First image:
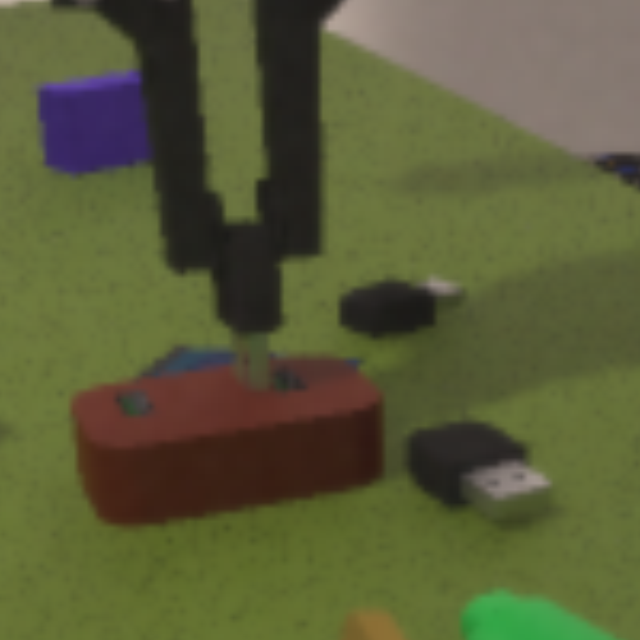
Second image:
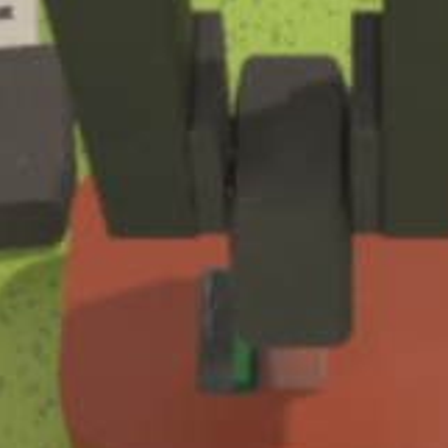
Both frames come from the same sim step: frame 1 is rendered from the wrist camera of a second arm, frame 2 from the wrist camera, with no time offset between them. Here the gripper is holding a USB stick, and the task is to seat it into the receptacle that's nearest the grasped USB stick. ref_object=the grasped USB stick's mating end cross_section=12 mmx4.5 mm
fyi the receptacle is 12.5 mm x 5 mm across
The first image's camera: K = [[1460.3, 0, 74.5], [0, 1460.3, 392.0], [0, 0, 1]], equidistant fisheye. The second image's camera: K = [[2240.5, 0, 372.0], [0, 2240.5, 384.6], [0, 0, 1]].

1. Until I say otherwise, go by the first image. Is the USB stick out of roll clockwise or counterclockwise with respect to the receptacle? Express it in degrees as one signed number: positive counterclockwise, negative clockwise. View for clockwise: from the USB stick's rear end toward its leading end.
0
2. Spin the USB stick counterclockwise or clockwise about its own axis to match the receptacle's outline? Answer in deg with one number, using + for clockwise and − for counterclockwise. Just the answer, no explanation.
0
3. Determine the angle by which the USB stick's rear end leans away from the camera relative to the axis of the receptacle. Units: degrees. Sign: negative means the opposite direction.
3
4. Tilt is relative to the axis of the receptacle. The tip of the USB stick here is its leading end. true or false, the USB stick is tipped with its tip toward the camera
true
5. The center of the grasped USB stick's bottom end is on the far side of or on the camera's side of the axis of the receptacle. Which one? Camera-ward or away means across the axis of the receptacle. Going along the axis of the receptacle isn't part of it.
camera's side
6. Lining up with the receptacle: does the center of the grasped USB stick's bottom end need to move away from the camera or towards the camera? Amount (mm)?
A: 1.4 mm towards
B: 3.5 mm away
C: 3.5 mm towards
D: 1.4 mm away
D
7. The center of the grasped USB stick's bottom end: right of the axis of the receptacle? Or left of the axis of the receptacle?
left
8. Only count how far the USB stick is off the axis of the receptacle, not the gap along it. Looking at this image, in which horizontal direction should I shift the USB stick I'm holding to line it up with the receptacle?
To the right.
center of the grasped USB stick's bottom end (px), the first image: [253, 382]
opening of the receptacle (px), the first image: [283, 380]
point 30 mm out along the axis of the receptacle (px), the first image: [273, 231]
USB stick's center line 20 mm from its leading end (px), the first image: [246, 282]
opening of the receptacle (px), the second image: [232, 330]
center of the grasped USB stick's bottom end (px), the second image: [300, 330]
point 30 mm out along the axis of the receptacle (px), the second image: [216, 122]
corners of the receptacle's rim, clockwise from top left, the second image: [206, 271], [262, 271], [258, 390], [201, 390]
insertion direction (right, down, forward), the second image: [-0.01, 0.52, 0.86]
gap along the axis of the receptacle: 0.4 mm
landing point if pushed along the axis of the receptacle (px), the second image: [300, 333]
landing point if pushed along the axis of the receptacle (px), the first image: [253, 384]
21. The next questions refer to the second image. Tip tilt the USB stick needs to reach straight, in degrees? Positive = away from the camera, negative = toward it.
-2°
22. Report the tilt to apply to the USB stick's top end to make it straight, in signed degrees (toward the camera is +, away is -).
-2°
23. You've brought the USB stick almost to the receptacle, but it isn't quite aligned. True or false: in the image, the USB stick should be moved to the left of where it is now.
True
